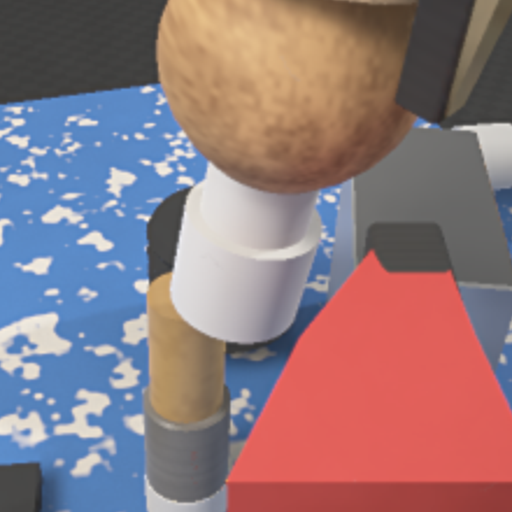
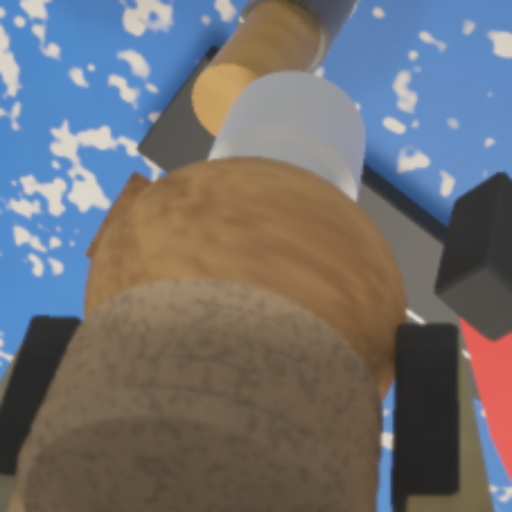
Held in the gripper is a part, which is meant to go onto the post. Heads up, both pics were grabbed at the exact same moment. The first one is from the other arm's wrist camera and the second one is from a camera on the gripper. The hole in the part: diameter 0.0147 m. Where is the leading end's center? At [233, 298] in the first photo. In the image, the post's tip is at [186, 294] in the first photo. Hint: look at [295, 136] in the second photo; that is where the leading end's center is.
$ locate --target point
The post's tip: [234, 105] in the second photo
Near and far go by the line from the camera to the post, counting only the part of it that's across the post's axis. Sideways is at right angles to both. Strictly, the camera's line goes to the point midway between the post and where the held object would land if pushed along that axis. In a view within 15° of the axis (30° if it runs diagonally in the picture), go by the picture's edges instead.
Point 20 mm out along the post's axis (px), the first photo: [186, 199]
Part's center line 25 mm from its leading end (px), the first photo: [264, 174]
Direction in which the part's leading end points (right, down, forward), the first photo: [-0.19, 0.73, 0.66]
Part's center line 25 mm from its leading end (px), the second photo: [269, 226]
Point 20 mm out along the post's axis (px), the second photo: [188, 173]
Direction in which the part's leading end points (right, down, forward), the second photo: [0.00, -0.51, 0.86]
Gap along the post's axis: 6 mm
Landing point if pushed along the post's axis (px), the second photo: [306, 115]
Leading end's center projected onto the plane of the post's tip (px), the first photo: [232, 327]
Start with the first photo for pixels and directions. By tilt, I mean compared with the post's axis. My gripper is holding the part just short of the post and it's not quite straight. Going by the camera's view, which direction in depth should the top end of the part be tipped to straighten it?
Away from the camera
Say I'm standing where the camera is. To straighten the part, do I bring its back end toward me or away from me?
Away
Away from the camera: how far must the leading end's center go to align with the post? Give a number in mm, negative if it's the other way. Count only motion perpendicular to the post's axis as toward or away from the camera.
9
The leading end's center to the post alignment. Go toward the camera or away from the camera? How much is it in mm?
9 mm away
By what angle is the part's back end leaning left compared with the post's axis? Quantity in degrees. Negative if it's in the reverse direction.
-8.7
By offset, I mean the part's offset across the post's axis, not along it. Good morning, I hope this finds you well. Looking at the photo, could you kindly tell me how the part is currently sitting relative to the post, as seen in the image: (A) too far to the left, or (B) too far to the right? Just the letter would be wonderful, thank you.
B
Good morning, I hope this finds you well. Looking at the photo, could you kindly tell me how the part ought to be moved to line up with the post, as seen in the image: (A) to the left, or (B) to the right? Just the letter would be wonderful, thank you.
A
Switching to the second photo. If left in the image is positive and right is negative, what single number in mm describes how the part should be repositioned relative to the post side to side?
+10 mm
